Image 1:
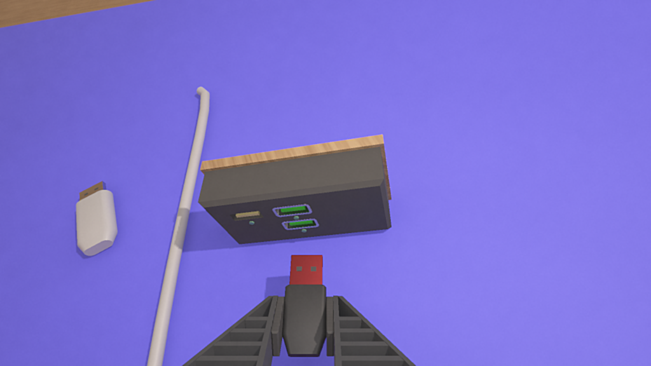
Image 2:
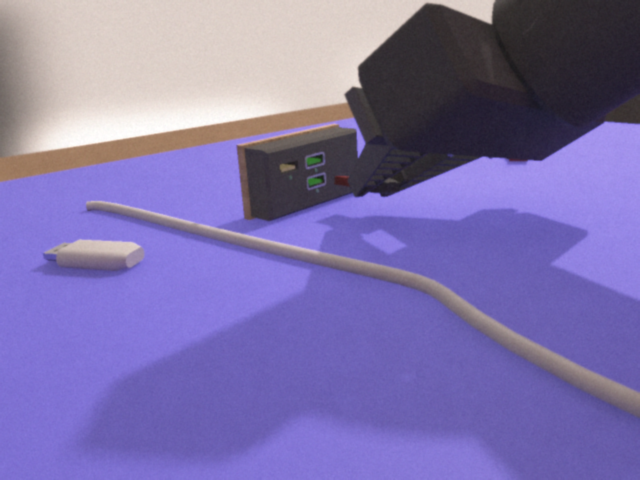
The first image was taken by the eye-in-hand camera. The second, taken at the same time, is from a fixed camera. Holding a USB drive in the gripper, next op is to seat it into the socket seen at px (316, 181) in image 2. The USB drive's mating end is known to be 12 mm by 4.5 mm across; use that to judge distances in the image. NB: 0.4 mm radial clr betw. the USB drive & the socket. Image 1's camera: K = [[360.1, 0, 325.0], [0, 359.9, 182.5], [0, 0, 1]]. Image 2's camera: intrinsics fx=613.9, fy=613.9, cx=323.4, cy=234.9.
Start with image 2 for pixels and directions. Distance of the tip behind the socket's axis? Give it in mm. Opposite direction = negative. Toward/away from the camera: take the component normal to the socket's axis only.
3.0

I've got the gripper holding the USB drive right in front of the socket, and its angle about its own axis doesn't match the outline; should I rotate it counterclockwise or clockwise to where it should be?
Rotate it 13° counterclockwise.

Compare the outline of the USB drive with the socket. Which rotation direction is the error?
Clockwise
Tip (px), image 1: [307, 256]
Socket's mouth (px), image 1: [300, 224]
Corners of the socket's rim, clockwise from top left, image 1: [283, 223], [313, 219], [317, 225], [287, 228]
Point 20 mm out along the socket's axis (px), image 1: [298, 271]
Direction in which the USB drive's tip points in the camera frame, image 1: [0.00, -0.81, 0.58]
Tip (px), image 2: [341, 180]
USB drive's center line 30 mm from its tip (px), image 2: [386, 186]
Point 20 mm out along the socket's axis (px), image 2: [343, 185]
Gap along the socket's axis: 15.3 mm
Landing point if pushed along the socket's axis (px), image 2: [321, 177]
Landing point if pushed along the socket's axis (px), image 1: [308, 221]

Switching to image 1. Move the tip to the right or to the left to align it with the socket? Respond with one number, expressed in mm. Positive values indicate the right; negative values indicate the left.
-3.1
